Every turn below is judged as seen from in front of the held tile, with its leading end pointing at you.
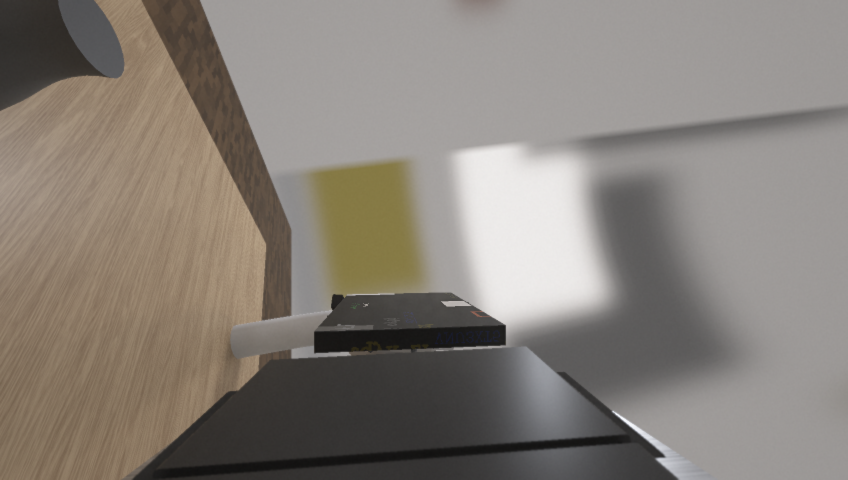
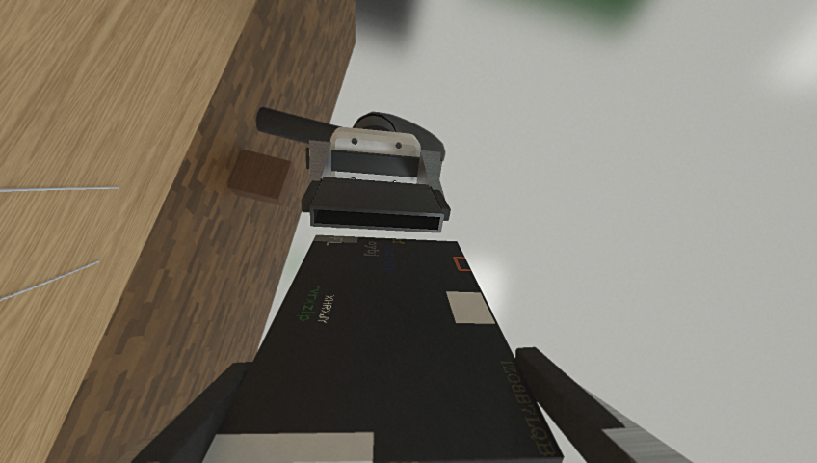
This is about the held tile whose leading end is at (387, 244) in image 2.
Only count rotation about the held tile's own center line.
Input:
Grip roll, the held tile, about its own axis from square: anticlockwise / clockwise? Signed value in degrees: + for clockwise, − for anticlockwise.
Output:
-4.4

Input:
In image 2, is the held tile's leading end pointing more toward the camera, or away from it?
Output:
Away

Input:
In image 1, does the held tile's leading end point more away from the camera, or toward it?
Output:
Toward
